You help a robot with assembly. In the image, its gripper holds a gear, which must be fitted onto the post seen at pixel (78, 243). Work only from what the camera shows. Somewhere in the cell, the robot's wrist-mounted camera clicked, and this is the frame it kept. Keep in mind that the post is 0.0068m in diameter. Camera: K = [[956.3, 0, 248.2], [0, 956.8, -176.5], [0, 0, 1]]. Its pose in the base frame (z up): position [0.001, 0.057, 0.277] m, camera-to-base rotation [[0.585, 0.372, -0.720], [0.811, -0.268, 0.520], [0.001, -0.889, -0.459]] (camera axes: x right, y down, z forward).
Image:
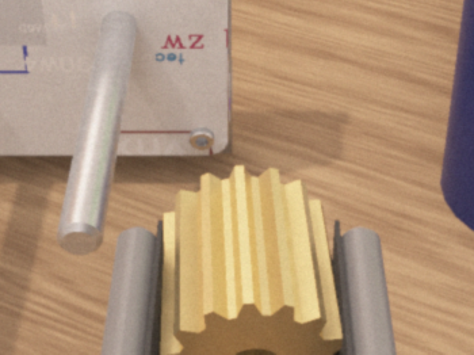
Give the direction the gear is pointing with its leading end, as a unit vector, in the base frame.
[-0.84, 0.53, -0.05]
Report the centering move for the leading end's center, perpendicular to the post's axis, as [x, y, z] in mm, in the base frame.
[-14.1, -19.5, -8.3]
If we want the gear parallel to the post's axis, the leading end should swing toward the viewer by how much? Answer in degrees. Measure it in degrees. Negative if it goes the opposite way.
+3.0
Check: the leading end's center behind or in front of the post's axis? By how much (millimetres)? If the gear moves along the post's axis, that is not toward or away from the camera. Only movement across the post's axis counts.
11 mm in front
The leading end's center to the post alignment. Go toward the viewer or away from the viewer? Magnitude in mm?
11 mm away
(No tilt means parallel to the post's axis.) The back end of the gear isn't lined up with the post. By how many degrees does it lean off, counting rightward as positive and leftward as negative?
+3.1°
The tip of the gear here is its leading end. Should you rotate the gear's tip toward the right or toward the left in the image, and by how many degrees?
Toward the right, 3.1°
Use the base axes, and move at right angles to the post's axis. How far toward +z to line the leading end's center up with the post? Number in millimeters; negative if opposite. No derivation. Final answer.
-8
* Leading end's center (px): [243, 228]
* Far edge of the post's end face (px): [78, 255]
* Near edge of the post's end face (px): [79, 231]
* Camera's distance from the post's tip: 15.4 cm
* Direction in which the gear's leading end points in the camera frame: [-0.06, -0.42, 0.91]
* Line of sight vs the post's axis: 51.6°
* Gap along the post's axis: 4 mm
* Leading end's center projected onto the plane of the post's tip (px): [243, 203]
